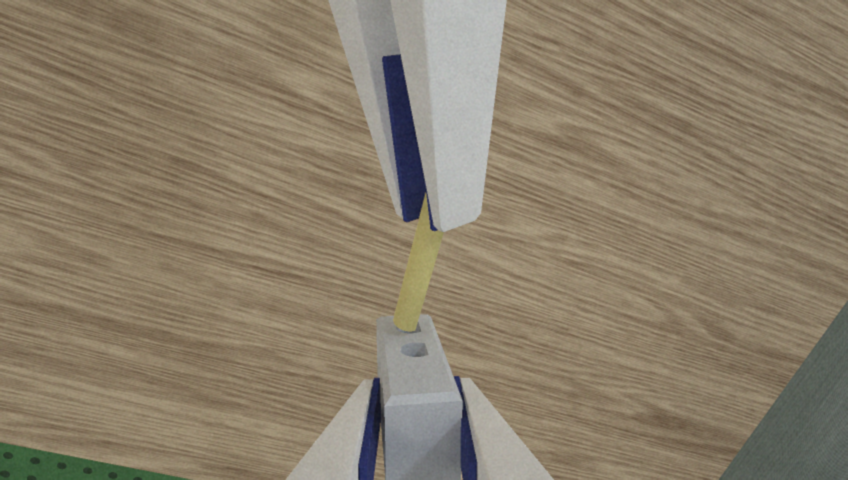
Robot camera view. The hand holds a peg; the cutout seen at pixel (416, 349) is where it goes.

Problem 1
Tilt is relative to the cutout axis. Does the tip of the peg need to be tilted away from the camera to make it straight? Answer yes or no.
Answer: no

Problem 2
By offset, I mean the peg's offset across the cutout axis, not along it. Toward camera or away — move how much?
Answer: 9.8 mm toward the camera.

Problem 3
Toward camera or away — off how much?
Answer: 9.8 mm away from the camera.

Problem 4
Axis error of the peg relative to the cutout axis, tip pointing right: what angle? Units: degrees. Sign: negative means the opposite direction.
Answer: -13

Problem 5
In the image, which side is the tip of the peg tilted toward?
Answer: Left
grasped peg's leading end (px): [406, 322]
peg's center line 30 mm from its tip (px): [431, 232]
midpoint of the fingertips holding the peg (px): [438, 219]
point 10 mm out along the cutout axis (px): [416, 313]
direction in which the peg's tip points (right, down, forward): [-0.23, 0.84, 0.50]
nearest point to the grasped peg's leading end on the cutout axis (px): [416, 337]
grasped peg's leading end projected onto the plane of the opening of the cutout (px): [406, 334]
